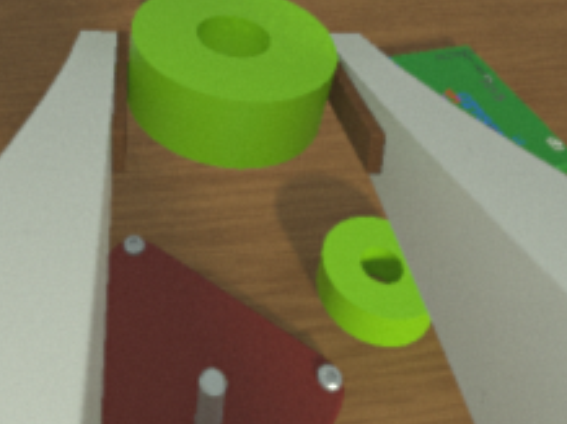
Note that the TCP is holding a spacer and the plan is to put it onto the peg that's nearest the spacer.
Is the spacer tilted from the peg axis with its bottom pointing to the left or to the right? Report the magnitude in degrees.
3° left
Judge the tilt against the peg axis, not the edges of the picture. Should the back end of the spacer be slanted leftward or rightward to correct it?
It should be slanted leftward.
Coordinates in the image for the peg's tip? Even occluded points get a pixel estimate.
[213, 380]
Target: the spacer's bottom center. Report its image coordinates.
[222, 99]
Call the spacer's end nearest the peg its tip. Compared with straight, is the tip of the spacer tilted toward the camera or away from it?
The tip is tilted 4° toward the camera.
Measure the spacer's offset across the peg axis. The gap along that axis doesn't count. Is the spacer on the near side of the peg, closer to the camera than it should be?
No
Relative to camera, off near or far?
Far
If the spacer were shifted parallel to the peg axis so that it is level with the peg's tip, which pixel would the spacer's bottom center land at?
[196, 369]
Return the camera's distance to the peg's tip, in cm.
19.9 cm
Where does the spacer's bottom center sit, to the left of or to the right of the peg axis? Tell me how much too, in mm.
4.2 mm left
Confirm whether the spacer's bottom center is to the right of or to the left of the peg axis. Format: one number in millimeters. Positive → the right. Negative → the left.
-4.2
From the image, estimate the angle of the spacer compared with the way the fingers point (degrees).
78
